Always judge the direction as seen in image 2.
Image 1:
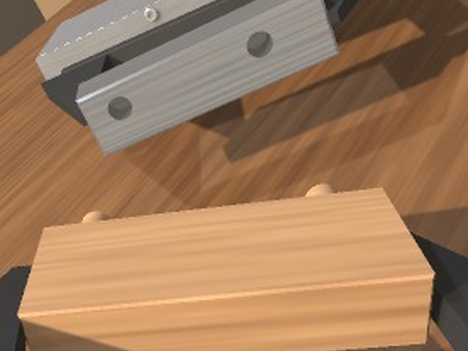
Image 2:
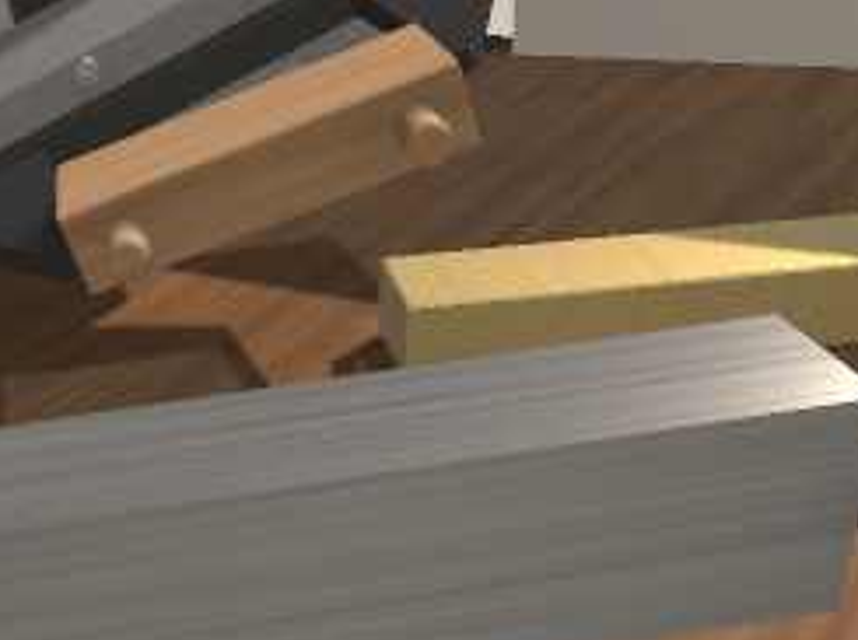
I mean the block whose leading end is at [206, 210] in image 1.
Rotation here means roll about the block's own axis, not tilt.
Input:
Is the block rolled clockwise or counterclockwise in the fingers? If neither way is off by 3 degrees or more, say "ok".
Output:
clockwise
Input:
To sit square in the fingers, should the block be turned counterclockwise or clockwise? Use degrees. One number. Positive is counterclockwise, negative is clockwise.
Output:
5
